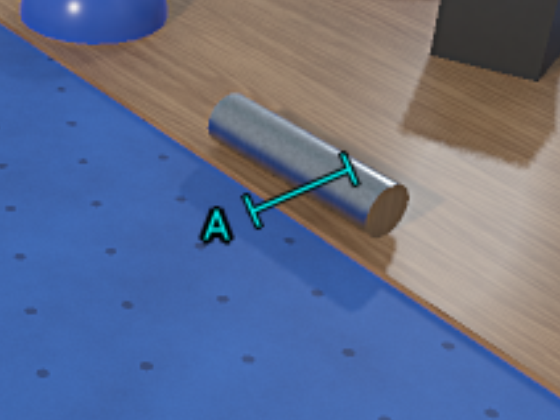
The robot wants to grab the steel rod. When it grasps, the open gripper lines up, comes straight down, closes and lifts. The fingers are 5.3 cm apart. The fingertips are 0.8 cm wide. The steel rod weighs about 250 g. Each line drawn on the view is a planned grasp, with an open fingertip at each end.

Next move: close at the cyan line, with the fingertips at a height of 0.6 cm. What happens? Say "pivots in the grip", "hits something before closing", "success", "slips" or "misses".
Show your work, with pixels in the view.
Open fingertips: (252, 211) and (349, 169)
Way in: clear.
The fingers overlap it by 1.6 cm from their tips.
Width at the pads: 2.3 cm
Once gripped, the pads press on it about 5° from head-on.
Weight: about 250 g
Center of mass: (302, 161), 0.9 cm horizontally from the middle of where it's gripped
The pads can hold that.
Answer: success
